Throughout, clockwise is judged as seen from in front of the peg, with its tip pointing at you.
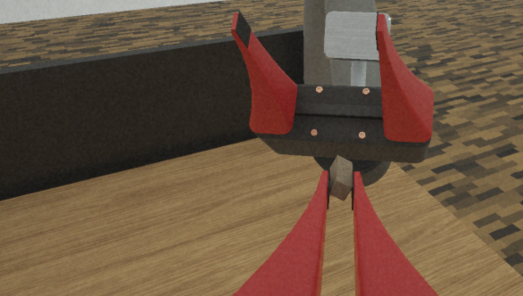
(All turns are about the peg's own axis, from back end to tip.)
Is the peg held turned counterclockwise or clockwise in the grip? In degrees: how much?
Counterclockwise, 27°
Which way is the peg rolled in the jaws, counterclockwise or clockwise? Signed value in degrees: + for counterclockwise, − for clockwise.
27
